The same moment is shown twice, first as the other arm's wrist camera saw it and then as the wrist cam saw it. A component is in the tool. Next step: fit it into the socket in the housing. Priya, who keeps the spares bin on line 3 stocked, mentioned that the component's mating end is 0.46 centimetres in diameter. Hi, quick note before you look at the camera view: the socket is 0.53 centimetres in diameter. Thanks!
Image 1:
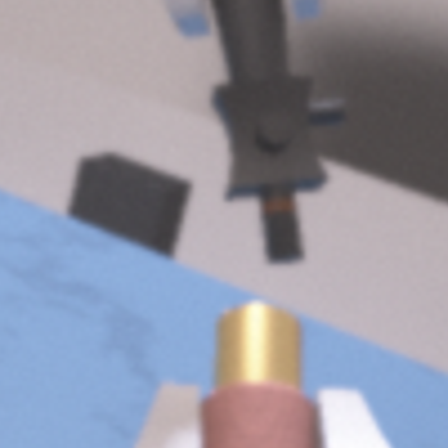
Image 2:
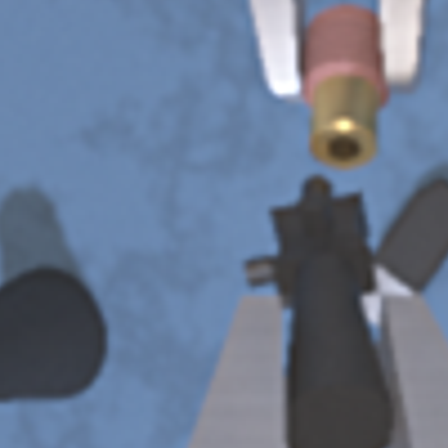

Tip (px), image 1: [285, 261]
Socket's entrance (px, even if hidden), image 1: [258, 323]
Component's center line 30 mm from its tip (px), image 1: [251, 27]
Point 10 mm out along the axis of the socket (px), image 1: [258, 249]
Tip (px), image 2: [316, 189]
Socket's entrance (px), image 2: [343, 148]
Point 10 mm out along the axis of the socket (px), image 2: [340, 205]
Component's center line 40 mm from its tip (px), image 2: [333, 374]
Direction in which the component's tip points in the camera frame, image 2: [0.03, -0.49, 0.87]
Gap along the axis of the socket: 7.8 mm
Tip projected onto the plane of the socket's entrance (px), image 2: [319, 145]
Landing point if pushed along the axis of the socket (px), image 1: [286, 319]

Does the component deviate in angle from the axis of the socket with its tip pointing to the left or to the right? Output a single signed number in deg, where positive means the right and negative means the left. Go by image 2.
-5

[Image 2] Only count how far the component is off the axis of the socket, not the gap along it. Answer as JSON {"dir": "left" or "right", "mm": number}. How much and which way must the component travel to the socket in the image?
{"dir": "right", "mm": 3.3}

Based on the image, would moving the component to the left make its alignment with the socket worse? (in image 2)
Yes

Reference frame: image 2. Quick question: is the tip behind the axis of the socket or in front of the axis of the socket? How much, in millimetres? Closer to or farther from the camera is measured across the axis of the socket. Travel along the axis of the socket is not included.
In front, 0.5 mm

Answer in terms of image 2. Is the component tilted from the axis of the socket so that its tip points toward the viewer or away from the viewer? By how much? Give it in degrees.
Away, 23°

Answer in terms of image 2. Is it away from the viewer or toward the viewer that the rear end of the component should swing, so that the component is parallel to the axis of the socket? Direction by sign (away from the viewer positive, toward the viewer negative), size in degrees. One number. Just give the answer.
23
